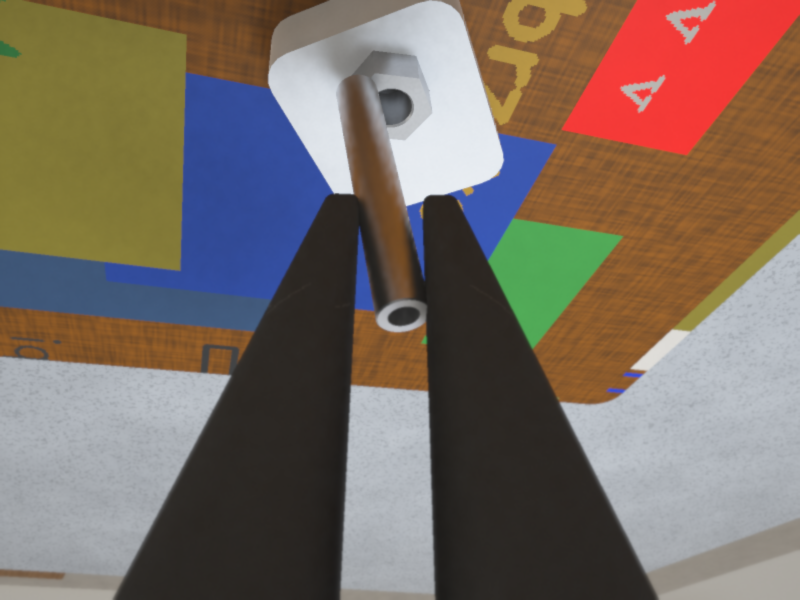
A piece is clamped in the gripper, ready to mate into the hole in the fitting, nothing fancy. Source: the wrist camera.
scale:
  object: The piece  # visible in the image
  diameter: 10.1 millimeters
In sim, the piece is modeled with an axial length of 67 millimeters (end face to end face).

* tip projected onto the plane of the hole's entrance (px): [356, 91]
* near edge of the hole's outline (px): [389, 90]
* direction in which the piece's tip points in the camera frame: [-0.16, -0.78, 0.60]
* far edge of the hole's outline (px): [391, 126]
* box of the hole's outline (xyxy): [369, 90, 412, 126]
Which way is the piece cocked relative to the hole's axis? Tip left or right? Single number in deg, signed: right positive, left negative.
-6
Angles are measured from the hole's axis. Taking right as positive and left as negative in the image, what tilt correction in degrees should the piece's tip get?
6°
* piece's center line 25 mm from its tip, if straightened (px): [360, 162]
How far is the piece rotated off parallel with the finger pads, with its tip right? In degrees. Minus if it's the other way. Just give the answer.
-9
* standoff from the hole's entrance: 1 mm
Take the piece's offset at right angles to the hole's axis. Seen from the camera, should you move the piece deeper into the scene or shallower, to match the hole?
Deeper
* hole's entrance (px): [390, 108]
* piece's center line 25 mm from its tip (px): [371, 161]
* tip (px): [356, 93]
